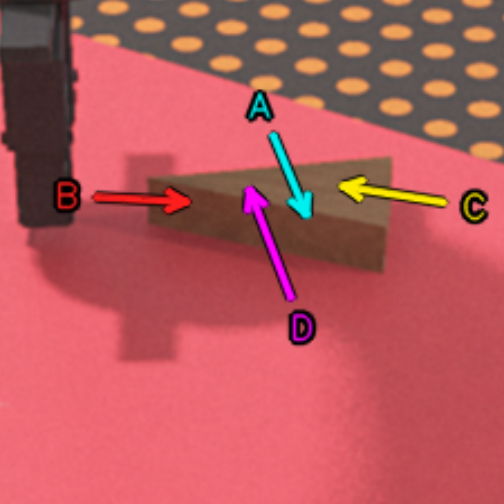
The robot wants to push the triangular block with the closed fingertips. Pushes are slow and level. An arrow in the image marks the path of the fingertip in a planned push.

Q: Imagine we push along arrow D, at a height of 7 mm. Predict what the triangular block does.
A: It slides, and turns clockwise by about 45° (seen from above).
